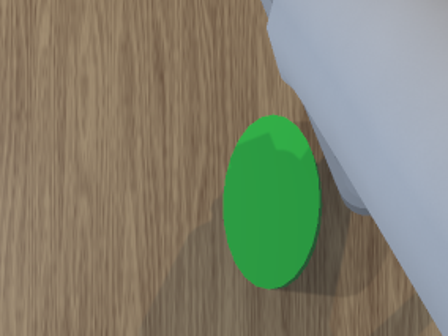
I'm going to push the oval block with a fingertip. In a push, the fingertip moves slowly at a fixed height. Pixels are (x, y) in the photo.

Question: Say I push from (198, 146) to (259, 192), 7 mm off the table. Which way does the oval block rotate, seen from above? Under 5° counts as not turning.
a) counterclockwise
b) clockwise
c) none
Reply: c
